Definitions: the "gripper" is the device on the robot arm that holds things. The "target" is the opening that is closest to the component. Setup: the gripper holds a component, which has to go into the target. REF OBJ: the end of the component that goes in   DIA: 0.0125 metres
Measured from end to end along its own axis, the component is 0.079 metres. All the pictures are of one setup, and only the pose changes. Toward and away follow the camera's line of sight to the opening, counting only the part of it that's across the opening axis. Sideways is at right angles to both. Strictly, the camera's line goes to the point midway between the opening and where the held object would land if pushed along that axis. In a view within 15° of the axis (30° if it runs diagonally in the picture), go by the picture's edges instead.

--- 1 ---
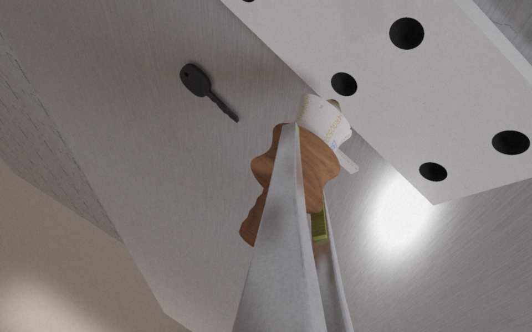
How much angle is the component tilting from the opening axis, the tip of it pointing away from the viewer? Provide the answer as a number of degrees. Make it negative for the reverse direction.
2
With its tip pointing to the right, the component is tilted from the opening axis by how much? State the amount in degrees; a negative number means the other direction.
-3
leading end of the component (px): (332, 105)

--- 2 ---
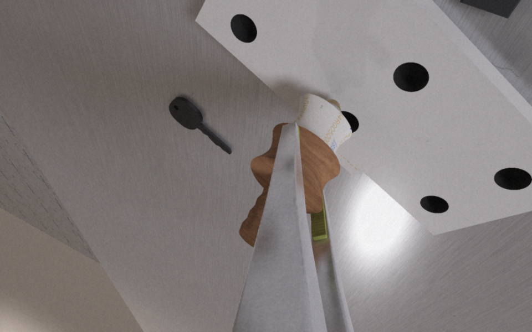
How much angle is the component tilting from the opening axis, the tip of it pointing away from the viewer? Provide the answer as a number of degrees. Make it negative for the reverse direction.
-1
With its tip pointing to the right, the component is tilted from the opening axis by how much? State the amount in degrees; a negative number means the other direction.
0
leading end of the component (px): (332, 105)

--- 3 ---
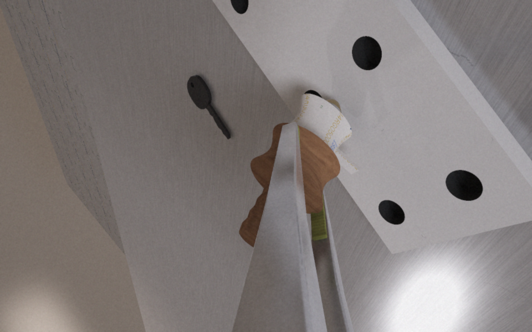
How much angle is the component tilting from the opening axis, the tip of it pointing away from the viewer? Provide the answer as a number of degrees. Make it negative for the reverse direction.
5
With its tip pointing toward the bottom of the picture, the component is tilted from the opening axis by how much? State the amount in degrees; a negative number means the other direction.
-20
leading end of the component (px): (332, 105)

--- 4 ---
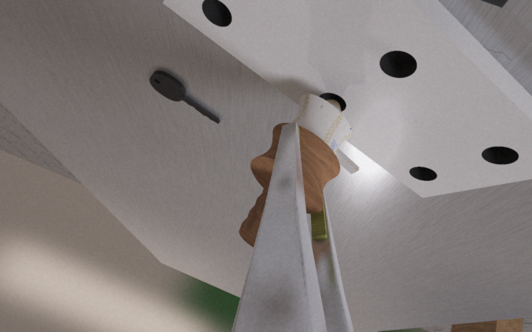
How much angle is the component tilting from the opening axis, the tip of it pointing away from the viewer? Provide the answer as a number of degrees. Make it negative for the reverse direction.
11
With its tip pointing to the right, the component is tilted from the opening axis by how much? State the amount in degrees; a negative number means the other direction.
5
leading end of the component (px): (332, 105)

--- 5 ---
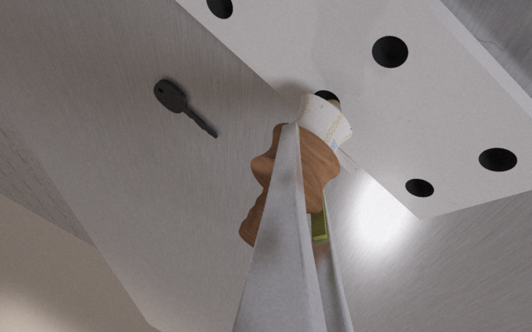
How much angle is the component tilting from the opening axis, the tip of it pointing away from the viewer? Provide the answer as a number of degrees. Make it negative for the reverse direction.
0
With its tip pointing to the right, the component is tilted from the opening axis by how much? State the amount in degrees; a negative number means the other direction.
0
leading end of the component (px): (333, 105)

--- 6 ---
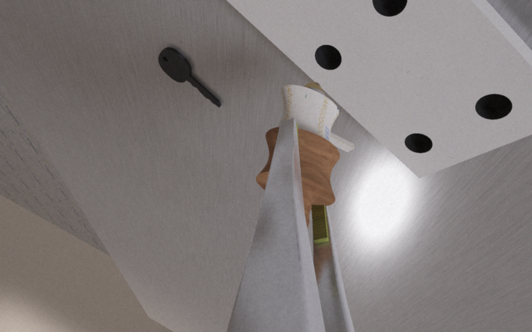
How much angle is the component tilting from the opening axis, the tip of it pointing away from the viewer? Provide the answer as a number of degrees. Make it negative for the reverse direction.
-5
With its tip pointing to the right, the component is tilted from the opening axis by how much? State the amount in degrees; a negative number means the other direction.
-18
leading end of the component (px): (313, 86)

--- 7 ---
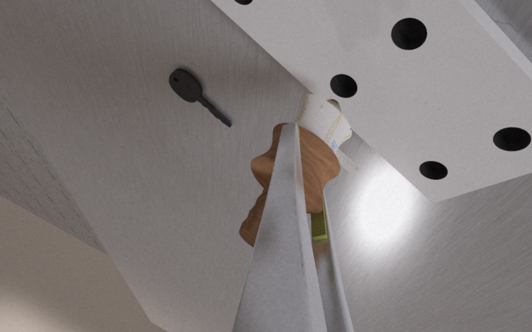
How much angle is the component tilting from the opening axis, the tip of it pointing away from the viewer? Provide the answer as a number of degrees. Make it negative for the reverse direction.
0
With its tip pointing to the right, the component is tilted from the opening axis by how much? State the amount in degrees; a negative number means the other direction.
0
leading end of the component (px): (332, 105)

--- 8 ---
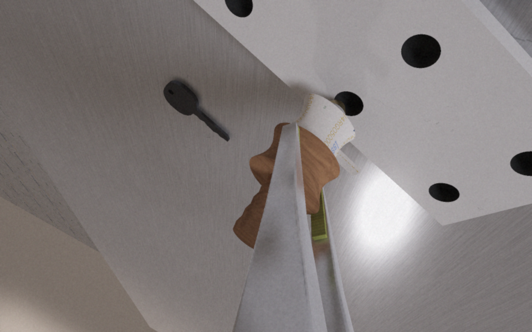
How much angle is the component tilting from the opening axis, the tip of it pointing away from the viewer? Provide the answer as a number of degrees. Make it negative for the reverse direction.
-2
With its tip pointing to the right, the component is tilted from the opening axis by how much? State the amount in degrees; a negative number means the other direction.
3
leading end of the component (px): (337, 105)
